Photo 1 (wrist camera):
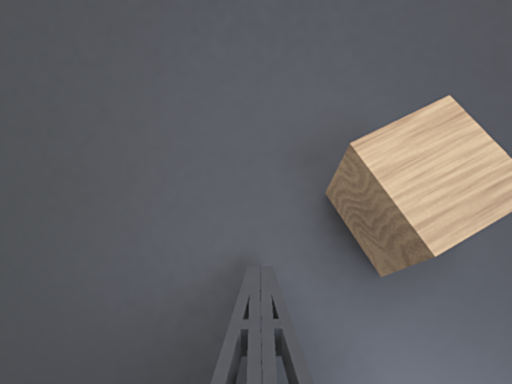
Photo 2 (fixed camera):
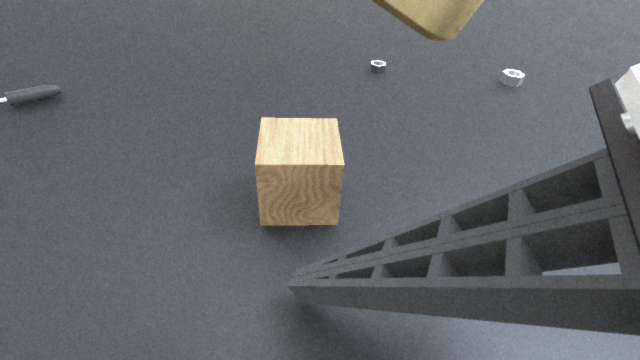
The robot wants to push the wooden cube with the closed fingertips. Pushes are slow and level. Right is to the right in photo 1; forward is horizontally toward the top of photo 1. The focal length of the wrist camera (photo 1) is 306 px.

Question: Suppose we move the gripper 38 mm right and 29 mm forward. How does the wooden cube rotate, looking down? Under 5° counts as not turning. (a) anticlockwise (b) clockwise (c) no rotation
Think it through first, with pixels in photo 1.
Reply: The push goes from (260, 278) to (361, 196).
In photo 1, it goes mostly right.
The center of mass is at (412, 192). Projected to the push's height, it's at (400, 203).
The push's line passes above the center of mass.
Pushing right, above the center of mass, turns it clockwise.
Answer: b
